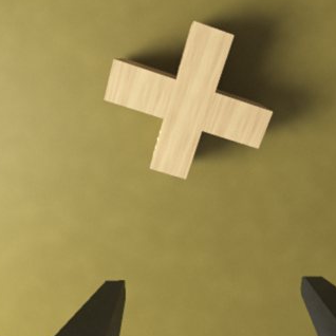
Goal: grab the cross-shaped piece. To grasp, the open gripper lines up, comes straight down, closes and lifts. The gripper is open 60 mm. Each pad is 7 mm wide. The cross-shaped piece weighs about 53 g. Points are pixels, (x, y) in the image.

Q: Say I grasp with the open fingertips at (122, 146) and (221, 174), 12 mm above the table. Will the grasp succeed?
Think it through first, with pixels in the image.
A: Way in: clear.
The fingers overlap it by 20 mm from their tips.
Width at the pads: 19 mm
Once gripped, the pads press on it head-on.
Weight: about 53 g
Center of mass: (188, 101), 36 mm horizontally from the middle of where it's gripped
The pads can hold that.
Answer: Yes.
